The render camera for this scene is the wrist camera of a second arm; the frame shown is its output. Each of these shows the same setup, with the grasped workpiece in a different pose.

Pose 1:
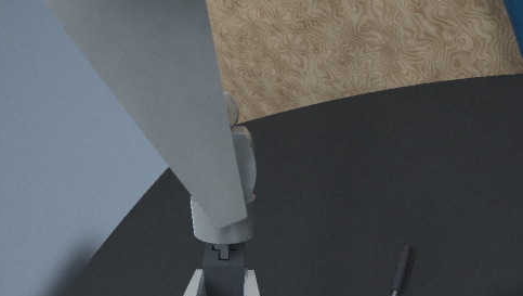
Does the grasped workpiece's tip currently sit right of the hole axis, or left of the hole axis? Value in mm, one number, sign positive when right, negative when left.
0.3

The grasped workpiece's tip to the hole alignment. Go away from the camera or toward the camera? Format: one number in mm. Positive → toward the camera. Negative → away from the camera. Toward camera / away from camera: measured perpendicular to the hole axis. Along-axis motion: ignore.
-0.2

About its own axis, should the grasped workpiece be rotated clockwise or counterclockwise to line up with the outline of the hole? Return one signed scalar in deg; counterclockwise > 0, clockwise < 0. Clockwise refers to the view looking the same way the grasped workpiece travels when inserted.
0

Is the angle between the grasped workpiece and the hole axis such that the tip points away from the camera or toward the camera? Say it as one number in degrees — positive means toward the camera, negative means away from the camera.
0

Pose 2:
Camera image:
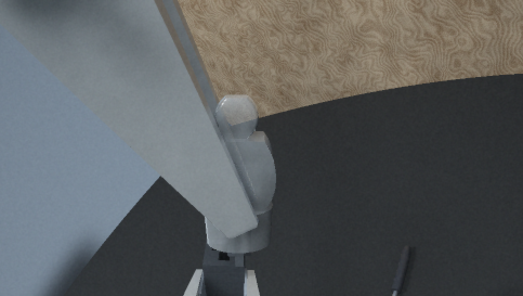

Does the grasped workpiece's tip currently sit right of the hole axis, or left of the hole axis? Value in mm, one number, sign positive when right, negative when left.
5.3

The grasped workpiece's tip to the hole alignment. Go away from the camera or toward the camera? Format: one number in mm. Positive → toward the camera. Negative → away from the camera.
-5.6

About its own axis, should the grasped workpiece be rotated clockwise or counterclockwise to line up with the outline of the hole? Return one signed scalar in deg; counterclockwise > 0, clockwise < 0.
-1

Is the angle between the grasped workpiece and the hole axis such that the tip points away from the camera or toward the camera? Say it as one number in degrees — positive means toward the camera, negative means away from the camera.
-4

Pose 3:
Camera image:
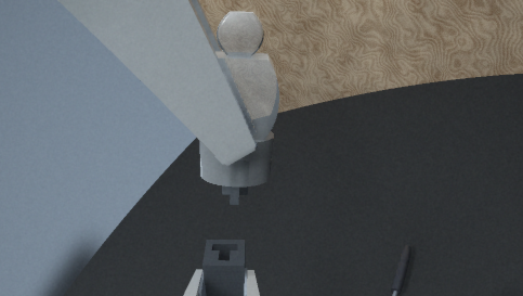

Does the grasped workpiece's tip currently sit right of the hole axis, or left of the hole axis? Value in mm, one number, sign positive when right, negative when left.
4.3

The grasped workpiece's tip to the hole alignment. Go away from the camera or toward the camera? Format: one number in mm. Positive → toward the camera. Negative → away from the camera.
-0.8

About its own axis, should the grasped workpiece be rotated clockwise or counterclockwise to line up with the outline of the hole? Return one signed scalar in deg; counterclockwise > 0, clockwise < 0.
0

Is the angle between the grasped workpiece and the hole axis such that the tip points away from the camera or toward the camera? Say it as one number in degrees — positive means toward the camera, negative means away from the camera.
-7

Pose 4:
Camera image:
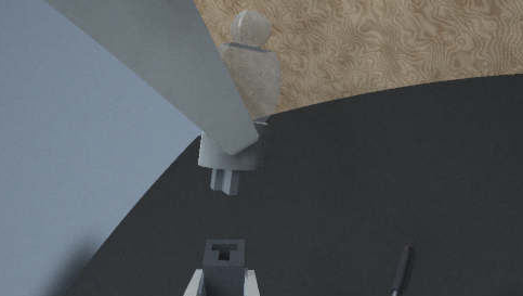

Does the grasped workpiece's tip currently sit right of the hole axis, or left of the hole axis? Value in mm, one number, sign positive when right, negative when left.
2.0

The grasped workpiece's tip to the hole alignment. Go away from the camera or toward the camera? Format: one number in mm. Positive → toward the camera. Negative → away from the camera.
-0.2

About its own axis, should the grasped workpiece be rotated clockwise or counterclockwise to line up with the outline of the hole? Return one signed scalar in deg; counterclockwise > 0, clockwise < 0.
-28

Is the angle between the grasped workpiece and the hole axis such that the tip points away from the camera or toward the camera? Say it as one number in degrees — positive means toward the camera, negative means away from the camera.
14

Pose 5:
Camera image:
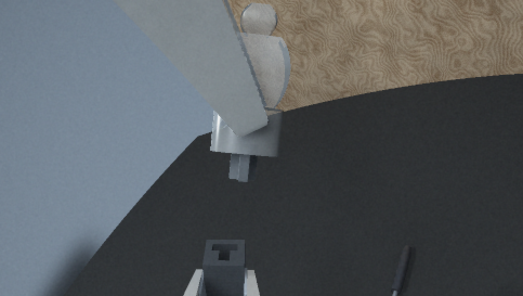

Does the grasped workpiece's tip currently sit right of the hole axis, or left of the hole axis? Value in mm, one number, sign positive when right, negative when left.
6.8

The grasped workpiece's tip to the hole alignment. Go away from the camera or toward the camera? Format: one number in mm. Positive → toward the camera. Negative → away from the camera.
-0.6

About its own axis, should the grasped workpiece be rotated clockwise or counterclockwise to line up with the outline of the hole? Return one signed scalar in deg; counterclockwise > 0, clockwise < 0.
-3

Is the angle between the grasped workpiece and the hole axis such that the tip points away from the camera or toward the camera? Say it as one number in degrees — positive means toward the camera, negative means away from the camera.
20

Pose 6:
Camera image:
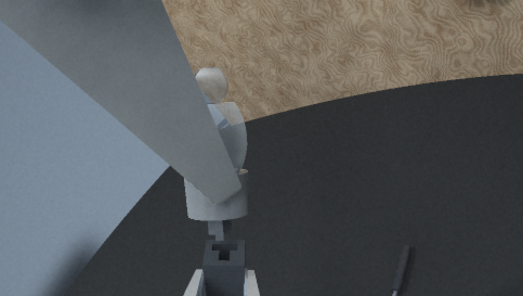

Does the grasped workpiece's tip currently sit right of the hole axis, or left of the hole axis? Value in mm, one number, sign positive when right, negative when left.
-1.2

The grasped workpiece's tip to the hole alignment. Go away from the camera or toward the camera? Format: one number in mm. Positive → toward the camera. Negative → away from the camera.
0.9

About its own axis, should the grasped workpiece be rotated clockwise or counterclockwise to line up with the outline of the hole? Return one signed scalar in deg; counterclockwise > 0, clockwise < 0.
-3

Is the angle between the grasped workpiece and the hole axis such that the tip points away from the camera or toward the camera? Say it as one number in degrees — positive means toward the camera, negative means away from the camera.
12

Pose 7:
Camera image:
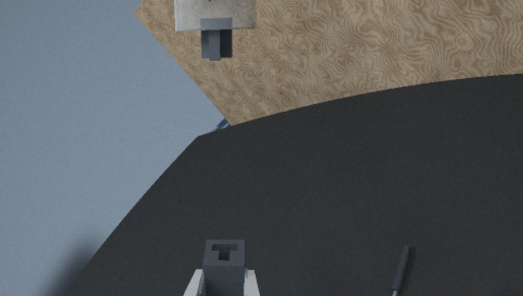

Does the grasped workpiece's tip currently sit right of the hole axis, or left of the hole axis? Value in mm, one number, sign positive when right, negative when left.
0.0

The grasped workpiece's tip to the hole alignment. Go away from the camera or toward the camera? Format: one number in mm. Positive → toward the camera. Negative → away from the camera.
0.0

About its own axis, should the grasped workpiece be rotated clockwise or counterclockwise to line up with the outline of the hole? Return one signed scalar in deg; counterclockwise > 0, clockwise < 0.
0

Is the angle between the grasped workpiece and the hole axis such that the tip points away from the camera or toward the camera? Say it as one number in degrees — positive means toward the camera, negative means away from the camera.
0
